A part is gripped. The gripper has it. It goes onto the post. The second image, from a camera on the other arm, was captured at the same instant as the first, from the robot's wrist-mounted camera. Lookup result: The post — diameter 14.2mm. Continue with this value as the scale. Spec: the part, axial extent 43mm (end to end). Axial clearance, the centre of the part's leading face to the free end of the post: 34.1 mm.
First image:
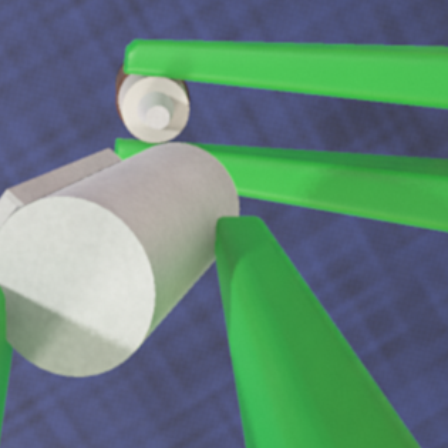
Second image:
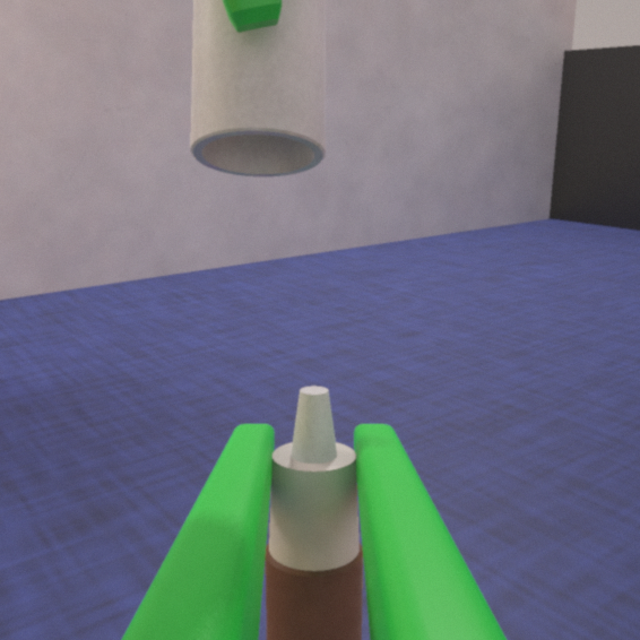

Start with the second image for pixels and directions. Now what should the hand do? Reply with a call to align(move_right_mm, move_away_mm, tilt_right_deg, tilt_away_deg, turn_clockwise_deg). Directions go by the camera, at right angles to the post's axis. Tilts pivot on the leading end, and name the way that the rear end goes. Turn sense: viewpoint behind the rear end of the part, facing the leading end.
align(7.7, 2.0, -1, -19, 0)
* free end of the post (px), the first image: (157, 117)
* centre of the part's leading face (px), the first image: (177, 205)
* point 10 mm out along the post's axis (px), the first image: (160, 126)
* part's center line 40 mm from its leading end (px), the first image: (77, 279)
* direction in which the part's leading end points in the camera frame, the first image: [0.31, -0.07, 0.95]
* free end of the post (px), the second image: (314, 390)
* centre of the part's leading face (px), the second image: (258, 155)
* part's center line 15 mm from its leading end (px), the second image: (259, 51)
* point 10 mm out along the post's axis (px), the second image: (314, 325)
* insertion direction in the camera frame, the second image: [0.00, 0.98, 0.22]
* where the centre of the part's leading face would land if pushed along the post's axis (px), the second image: (262, 394)
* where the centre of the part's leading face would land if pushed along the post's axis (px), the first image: (165, 160)

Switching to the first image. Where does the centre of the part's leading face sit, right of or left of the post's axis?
right

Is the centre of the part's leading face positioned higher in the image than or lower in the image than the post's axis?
lower

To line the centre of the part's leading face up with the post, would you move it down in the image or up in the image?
up
